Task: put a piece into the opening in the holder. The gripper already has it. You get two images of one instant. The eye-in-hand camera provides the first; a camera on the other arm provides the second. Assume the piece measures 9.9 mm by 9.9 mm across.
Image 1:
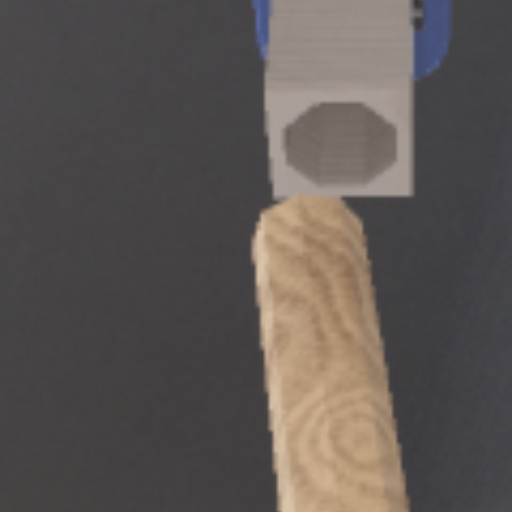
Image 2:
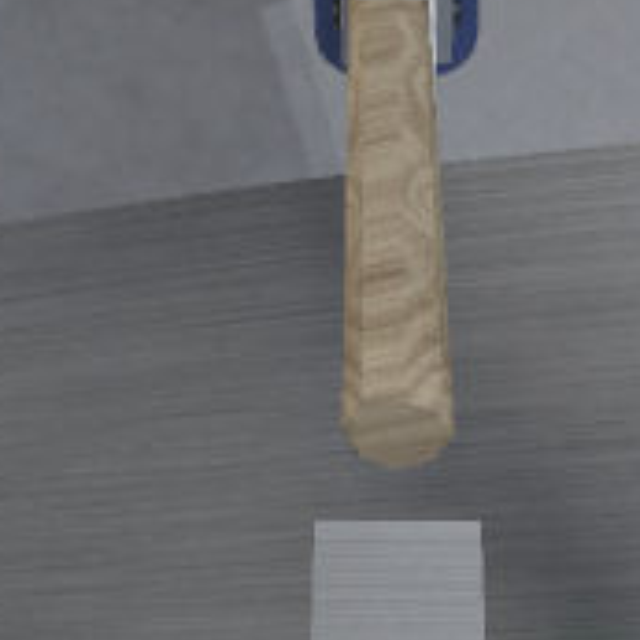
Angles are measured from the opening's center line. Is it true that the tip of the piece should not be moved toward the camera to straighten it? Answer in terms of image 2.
Yes
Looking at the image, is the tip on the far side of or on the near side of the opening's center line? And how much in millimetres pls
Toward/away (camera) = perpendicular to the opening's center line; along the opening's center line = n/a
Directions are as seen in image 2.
near side, 3.1 mm
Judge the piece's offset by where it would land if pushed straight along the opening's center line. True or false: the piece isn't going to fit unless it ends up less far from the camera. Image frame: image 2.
False
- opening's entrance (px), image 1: (340, 145)
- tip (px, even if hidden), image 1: (306, 229)
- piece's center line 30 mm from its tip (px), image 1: (338, 470)
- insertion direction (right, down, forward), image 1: [-0.01, -0.85, 0.53]
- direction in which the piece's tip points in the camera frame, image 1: [-0.13, -0.84, 0.53]
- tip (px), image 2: (398, 435)
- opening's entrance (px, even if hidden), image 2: (397, 563)
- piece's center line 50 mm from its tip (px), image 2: (392, 122)
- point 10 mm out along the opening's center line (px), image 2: (397, 472)
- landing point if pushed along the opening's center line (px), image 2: (399, 545)
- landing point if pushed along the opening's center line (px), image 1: (310, 147)
